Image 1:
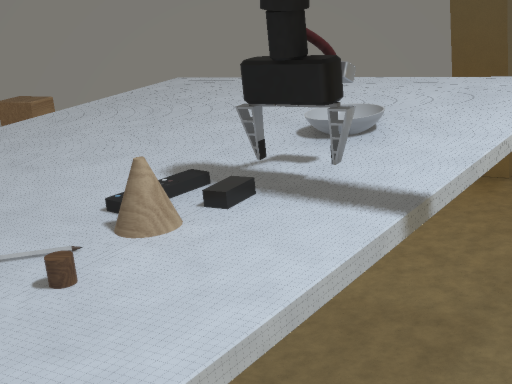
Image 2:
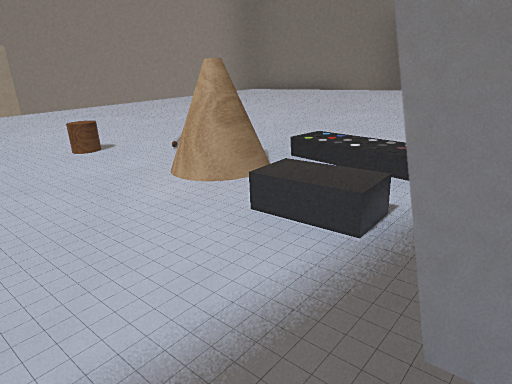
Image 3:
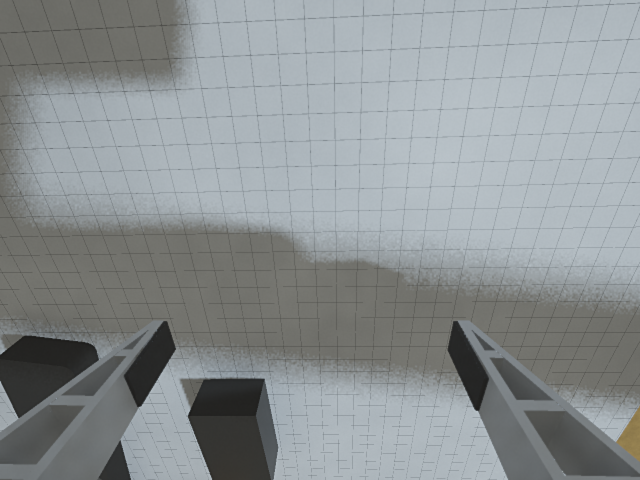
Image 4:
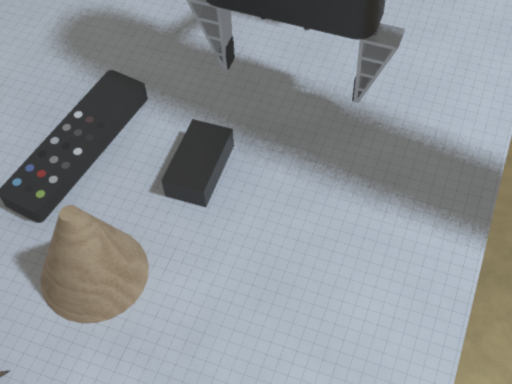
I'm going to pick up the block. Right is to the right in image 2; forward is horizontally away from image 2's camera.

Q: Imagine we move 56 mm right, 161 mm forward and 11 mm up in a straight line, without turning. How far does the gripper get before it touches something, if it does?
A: All the way
